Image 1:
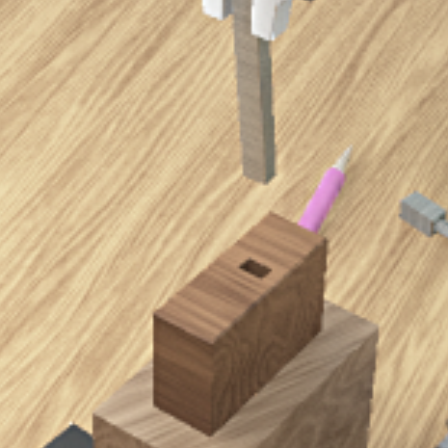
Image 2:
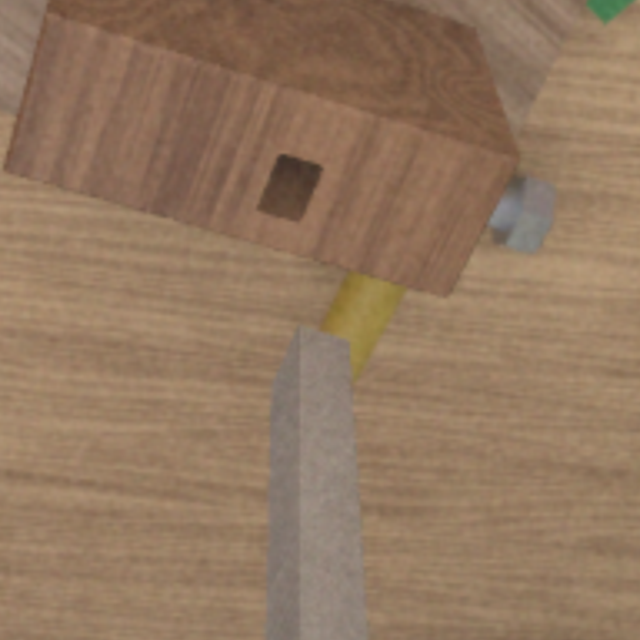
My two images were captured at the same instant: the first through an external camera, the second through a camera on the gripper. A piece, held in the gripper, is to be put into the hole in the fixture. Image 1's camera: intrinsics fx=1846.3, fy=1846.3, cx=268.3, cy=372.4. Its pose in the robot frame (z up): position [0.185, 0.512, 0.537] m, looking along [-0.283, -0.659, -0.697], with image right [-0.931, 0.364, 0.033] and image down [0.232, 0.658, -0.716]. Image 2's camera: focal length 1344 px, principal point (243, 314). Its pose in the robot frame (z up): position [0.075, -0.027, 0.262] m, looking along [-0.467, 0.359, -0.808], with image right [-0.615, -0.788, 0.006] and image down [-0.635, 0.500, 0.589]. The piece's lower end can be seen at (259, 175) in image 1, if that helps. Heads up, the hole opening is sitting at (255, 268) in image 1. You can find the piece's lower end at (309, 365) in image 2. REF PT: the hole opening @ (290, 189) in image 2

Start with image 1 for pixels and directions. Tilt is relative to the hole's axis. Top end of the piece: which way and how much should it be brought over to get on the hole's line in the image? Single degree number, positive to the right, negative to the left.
4°
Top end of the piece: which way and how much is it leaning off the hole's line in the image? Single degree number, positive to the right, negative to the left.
-4°
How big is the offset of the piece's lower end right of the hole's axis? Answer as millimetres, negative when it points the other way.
0.2
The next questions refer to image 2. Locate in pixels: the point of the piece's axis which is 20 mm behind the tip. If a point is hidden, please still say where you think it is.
(311, 464)
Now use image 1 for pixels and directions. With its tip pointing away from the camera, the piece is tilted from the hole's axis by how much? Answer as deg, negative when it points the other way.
1
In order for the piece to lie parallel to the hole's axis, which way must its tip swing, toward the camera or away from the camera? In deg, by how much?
toward, 1°
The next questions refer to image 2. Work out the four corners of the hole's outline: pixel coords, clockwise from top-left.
(279, 154), (324, 167), (300, 224), (256, 211)
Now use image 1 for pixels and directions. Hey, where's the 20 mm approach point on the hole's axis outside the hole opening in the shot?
(257, 226)
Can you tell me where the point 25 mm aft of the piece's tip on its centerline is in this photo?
(256, 119)
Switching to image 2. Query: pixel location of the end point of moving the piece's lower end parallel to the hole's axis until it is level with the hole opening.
(296, 189)
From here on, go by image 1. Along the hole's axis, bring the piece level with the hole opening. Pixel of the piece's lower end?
(256, 266)
